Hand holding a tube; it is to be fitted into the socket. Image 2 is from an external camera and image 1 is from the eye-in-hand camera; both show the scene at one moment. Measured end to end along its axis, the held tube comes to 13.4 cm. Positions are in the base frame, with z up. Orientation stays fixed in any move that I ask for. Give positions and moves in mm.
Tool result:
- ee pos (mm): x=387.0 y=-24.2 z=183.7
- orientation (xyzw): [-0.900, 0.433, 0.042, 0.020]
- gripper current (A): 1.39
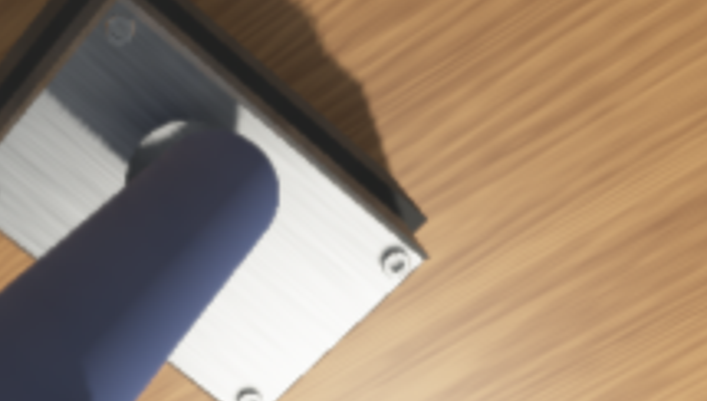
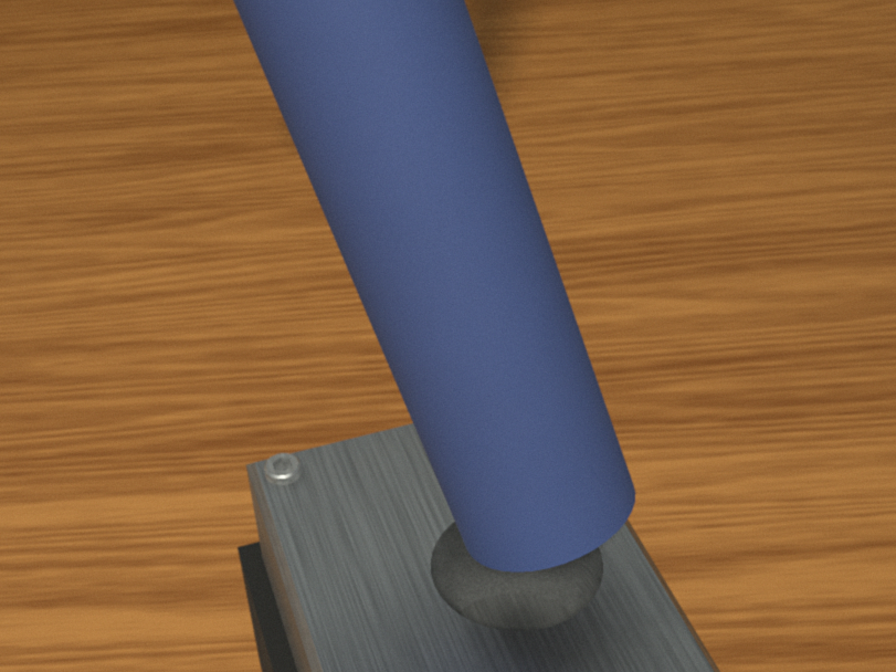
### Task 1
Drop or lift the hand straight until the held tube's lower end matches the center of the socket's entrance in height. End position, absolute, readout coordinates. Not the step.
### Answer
x=387.0 y=-24.2 z=171.5
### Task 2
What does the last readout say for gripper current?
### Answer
1.39 A
